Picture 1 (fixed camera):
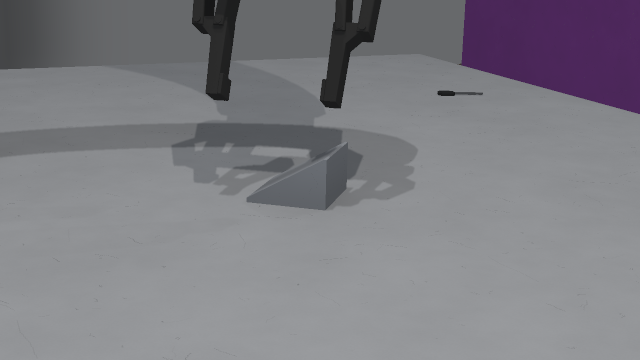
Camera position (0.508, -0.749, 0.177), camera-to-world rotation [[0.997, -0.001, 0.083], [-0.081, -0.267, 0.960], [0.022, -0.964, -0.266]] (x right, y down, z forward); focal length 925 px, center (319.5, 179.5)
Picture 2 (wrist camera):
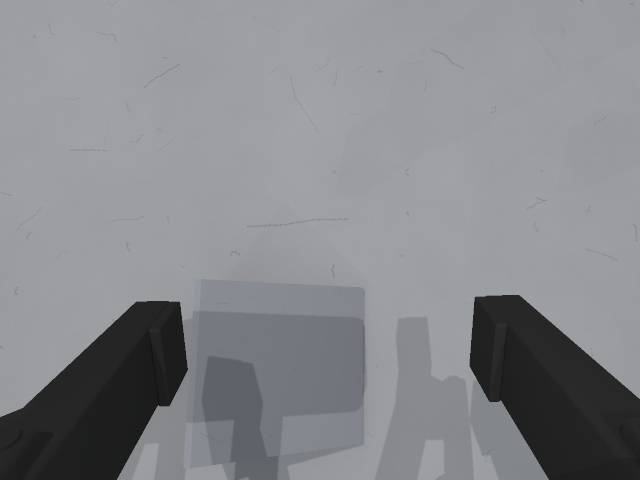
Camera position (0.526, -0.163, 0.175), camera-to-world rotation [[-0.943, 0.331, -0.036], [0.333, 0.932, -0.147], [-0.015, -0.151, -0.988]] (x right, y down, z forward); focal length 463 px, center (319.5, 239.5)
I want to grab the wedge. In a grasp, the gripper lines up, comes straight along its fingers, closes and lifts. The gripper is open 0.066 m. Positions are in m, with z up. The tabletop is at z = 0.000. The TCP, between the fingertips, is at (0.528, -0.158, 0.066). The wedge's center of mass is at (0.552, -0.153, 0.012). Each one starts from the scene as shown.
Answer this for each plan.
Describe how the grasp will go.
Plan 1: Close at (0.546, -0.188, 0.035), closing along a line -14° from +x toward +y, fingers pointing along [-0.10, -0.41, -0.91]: It slips out of the fingers as they lift.
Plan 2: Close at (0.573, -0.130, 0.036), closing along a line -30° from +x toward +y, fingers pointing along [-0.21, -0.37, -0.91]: The fingers miss it, and close on air.
